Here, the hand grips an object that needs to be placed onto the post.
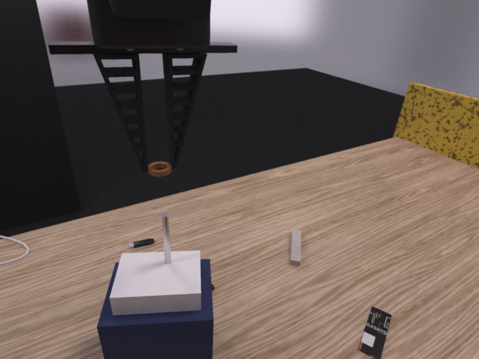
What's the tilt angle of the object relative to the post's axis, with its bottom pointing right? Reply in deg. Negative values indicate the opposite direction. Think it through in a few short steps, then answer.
Bottom at [159, 171]
10 mm back along its center line: [159, 161]
If it were straight, that would be at [159, 161]
The difference has a component of 0.0 px left
At about 1.16 px/mm, that's 0.0 / 1.16 = 0.0 mm
Its upper end leans asin(0.0 / 10) = 0° that way
Answer: 0
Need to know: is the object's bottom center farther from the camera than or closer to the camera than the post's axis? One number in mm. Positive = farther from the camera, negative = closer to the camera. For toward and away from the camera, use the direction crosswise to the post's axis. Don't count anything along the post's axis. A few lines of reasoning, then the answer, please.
Bottom at [159, 171], post at [165, 214]
Gap along the axis ≈ 49.8 mm
Pushed straight on, it lands at [162, 216]
Its miss has a component of 1.2 px closer to the camera
Scale that way ≈ 0.59 px/mm
Offset = 1.2 / 0.59 = 2.0 mm
Answer: -2.0
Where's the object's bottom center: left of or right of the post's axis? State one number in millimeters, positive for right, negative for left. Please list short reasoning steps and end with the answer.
Bottom at [159, 171], post at [165, 214]
Gap along the axis ≈ 49.8 mm
Pushed straight on, it lands at [162, 216]
Its miss has a component of 2.3 px left
Scale that way ≈ 1.05 px/mm
Offset = 2.3 / 1.05 = 2.2 mm
Answer: -2.2
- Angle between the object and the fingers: 0°
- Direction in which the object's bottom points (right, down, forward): [-0.05, 0.87, 0.49]
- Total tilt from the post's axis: 0°
